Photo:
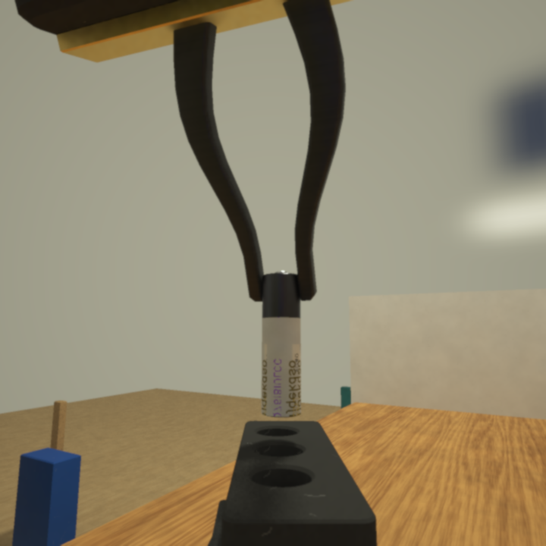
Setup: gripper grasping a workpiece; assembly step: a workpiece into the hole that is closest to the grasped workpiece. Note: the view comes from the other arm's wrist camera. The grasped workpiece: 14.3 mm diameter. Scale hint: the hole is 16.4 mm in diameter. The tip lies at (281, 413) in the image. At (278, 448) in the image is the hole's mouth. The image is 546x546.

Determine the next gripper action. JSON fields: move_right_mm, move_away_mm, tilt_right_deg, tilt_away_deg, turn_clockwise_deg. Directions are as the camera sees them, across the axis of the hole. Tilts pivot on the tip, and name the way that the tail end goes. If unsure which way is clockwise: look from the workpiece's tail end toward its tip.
{"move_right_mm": -0.8, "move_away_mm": -7.0, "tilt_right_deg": 0, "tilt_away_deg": 0, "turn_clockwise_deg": 0}
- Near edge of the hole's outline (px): (278, 455)
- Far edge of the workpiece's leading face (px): (281, 410)
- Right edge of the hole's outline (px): (303, 448)
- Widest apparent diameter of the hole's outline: 49 px
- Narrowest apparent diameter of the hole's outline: 14 px
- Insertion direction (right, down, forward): [-0.01, 0.99, -0.16]
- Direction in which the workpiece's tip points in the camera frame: [-0.01, 0.99, -0.16]
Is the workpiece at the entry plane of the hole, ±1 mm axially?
No
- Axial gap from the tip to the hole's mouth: 0.0099 m
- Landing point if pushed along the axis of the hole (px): (281, 443)
